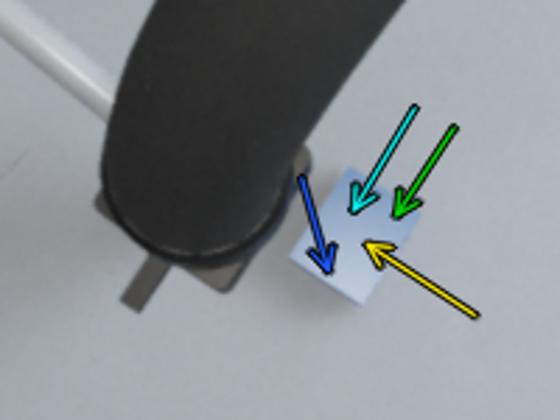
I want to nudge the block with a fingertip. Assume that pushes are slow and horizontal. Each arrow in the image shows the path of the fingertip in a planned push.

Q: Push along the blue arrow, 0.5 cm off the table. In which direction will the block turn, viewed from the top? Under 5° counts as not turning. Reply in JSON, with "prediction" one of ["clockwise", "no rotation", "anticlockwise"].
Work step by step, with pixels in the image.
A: The push goes from (301, 177) to (328, 270).
In the image, it goes mostly down.
The center of mass is at (355, 237).
The push's line passes left of the center of mass.
Pushing down, left of the center of mass, turns it counterclockwise.
Answer: {"prediction": "anticlockwise"}
